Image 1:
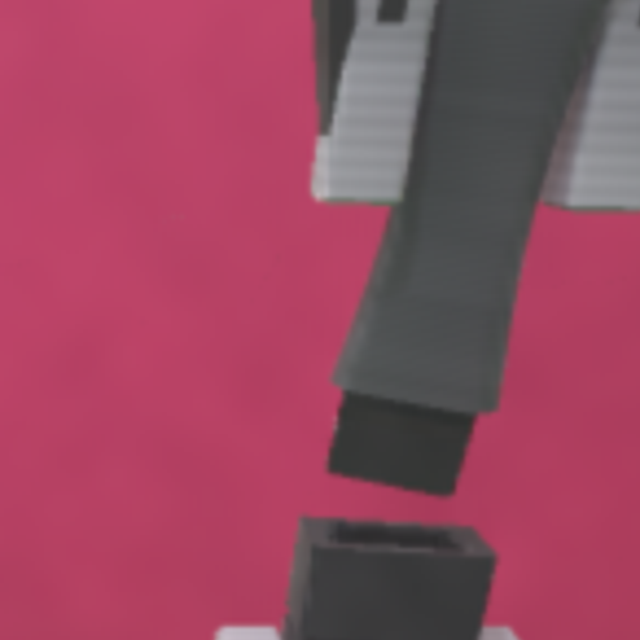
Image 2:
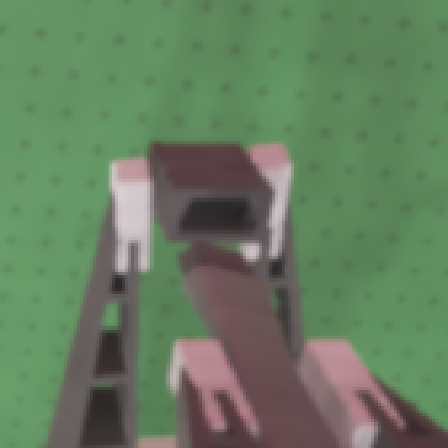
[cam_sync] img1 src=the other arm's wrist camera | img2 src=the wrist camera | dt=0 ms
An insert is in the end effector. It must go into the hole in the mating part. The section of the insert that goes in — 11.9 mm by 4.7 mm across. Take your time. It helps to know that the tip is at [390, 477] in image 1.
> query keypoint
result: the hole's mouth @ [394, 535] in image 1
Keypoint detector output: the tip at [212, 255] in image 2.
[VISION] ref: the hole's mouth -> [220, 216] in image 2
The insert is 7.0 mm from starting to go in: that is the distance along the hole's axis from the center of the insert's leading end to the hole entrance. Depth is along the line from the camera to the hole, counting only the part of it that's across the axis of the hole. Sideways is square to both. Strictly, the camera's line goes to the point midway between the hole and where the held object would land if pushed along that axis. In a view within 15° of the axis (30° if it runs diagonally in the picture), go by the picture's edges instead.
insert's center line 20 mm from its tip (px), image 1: [445, 268]
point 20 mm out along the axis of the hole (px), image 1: [432, 334]
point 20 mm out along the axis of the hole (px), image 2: [253, 270]
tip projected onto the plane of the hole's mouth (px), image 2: [202, 237]
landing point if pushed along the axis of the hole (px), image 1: [377, 546]
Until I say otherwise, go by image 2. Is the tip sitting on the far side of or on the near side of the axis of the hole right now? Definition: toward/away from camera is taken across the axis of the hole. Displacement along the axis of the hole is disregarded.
far side
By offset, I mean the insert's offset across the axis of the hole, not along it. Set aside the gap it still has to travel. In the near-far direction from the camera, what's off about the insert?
It's too far from the camera.
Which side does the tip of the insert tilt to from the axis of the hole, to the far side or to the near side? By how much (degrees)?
9° to the near side
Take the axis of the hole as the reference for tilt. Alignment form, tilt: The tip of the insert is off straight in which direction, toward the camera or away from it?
The tip is off straight by 9° toward the camera.
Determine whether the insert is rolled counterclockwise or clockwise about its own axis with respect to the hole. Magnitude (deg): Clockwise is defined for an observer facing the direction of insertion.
17° clockwise
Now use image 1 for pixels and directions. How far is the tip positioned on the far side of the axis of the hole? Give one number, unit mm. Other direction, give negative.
-4.5
